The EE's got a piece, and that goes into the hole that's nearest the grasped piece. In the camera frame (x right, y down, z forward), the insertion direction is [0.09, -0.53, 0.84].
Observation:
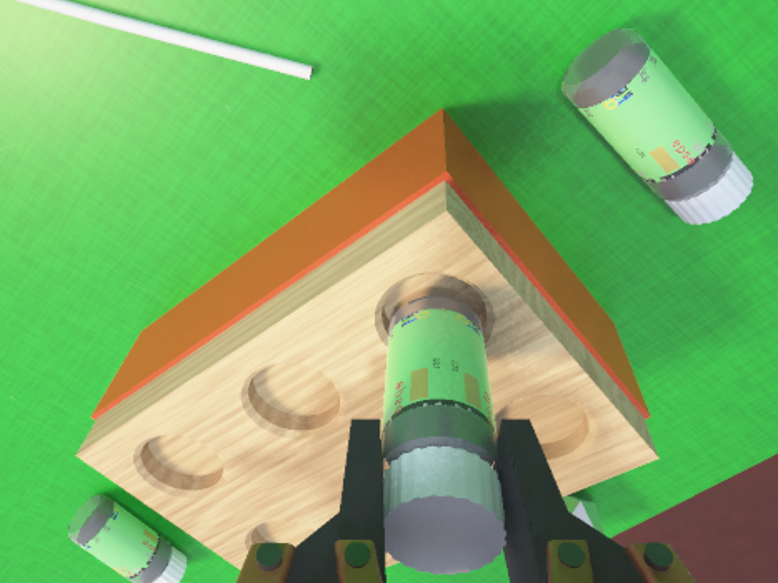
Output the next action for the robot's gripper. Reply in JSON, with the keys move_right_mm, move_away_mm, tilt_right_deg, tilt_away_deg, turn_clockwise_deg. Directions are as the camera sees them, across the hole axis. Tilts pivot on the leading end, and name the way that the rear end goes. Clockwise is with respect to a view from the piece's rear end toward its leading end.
{"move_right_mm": -0.4, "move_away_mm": -2.4, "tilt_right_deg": -1, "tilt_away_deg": 1, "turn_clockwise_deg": 0}
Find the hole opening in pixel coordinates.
(433, 321)
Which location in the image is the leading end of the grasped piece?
(435, 329)
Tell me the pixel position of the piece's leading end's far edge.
(435, 359)
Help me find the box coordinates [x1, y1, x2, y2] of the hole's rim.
[381, 277, 487, 360]
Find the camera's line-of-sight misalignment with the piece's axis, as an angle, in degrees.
38
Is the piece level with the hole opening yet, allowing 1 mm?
yes
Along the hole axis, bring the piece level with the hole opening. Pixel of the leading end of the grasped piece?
(435, 327)
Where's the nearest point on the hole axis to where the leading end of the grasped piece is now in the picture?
(433, 322)
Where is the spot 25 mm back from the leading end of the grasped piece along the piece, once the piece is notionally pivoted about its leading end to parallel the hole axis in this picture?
(436, 391)
